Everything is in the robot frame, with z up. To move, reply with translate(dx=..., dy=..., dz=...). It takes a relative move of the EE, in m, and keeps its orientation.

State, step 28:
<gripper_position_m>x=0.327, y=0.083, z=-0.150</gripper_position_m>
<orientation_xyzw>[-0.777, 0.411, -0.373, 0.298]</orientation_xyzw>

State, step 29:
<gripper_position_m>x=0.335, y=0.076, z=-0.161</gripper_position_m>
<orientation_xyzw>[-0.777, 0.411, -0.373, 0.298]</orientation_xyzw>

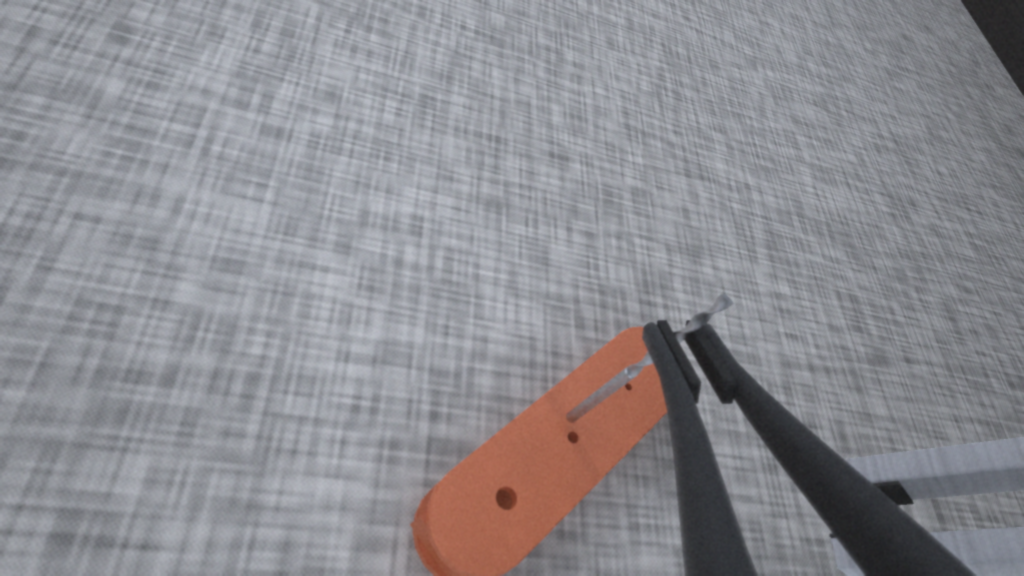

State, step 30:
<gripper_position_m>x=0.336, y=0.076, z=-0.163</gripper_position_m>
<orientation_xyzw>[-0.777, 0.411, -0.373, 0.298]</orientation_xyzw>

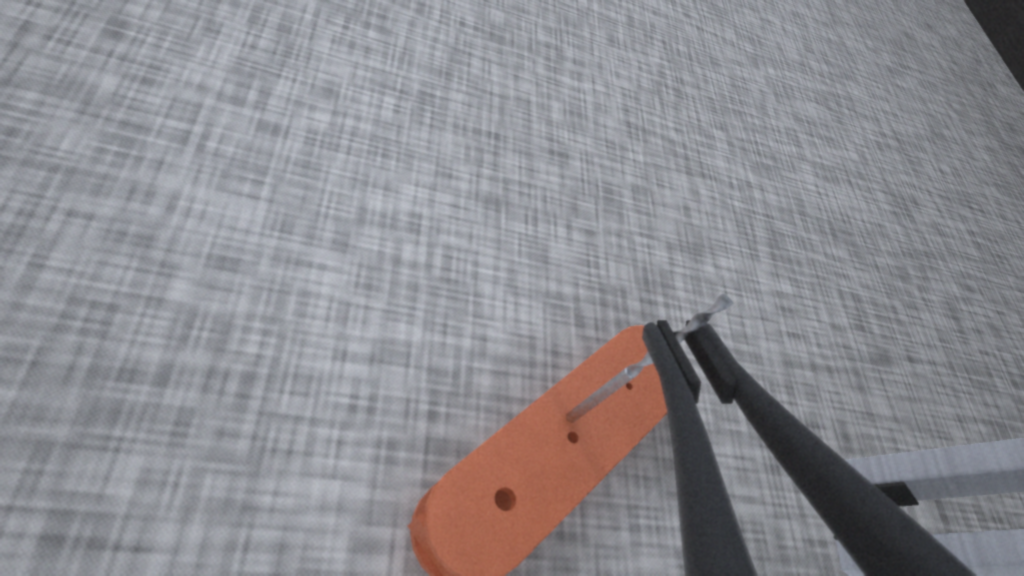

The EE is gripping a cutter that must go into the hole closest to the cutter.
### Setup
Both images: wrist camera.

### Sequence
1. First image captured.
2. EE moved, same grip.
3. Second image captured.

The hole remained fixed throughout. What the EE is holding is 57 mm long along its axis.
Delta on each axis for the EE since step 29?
x=0.001, y=0.000, z=-0.002
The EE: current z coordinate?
-0.163
